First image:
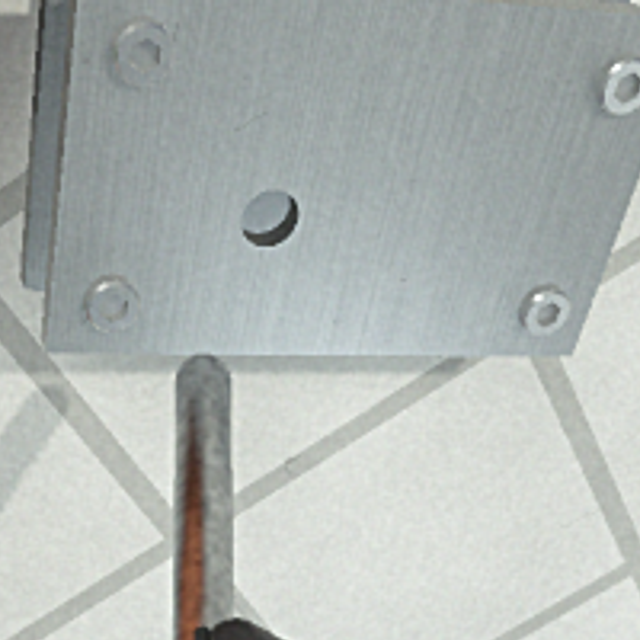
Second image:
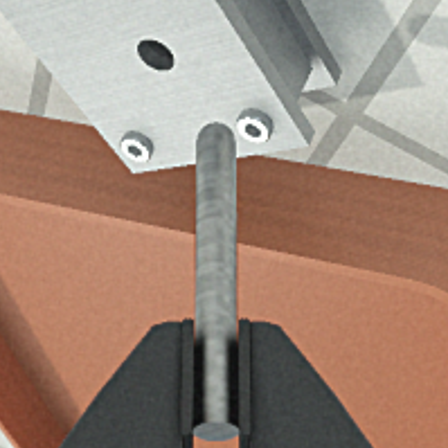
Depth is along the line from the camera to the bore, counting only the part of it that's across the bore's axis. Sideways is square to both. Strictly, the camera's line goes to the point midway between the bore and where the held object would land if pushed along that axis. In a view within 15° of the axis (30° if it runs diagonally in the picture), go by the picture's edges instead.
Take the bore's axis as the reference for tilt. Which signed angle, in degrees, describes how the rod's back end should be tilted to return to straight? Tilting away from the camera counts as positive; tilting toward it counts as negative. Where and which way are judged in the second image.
+8.5°
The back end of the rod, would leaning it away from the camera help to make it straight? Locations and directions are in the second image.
Yes
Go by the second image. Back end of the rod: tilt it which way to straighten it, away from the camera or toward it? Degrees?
Away from the camera, 8.5°
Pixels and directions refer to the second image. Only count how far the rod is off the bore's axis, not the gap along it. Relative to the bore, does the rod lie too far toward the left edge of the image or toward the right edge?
It lies too far toward the right edge.
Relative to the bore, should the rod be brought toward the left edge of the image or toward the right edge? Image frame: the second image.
It should be brought toward the left edge.
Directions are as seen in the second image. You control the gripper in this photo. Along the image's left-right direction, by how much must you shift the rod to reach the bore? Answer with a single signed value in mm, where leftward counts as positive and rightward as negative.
+11.0 mm
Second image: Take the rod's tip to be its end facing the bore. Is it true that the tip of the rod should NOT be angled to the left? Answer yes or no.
yes
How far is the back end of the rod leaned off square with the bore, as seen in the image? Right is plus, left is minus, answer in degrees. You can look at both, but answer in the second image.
19.7°
